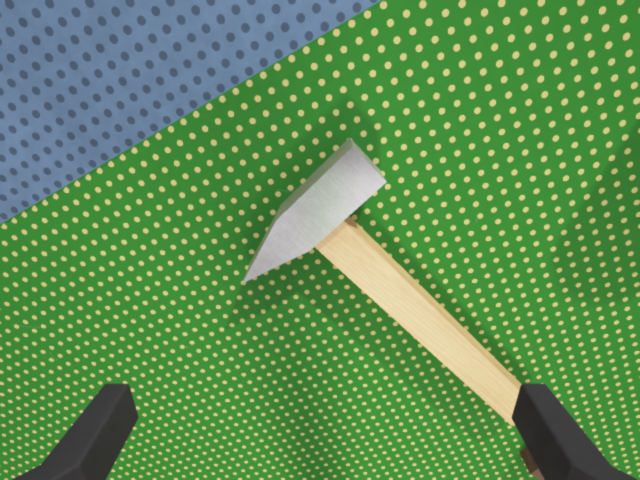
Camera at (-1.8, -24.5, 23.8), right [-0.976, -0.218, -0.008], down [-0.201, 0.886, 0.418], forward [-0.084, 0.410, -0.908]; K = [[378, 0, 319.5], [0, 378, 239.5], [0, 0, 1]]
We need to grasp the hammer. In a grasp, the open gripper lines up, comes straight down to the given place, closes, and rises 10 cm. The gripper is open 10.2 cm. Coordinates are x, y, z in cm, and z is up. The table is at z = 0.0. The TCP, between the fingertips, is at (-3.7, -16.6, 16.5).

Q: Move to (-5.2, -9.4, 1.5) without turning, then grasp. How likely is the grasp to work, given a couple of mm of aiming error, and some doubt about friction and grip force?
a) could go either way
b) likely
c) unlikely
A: c

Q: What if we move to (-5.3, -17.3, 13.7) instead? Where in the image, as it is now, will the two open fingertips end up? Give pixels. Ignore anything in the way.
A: (222, 328) and (533, 328)

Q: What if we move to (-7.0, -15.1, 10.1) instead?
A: (274, 322) and (504, 321)
